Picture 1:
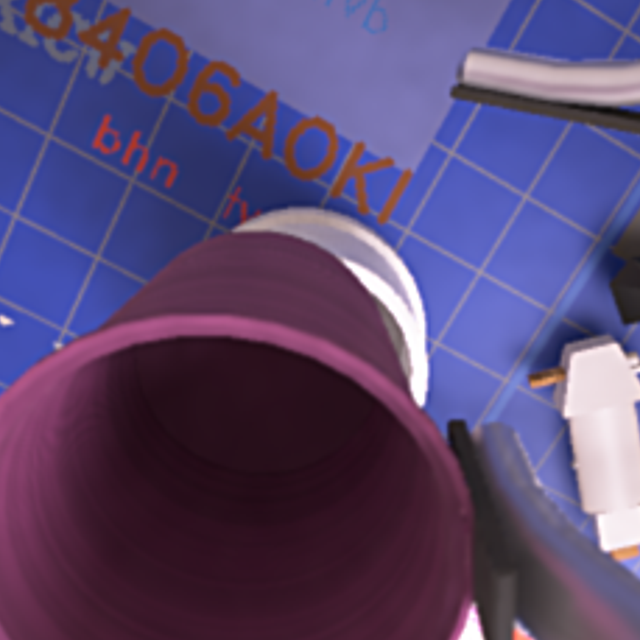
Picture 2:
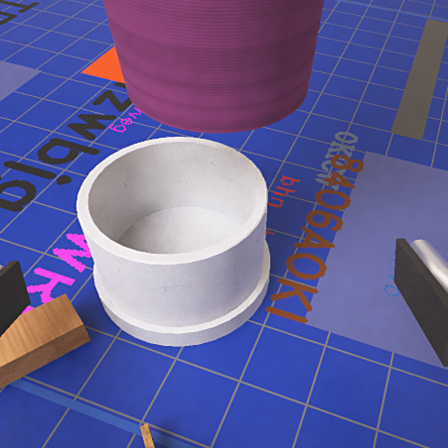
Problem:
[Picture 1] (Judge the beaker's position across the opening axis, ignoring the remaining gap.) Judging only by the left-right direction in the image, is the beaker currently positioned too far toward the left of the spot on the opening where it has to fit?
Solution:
Yes
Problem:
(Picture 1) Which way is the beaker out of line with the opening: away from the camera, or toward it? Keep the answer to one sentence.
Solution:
It is out of line toward the camera.
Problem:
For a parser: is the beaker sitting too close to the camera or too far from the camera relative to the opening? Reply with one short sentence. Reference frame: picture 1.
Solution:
It is too close to the camera.
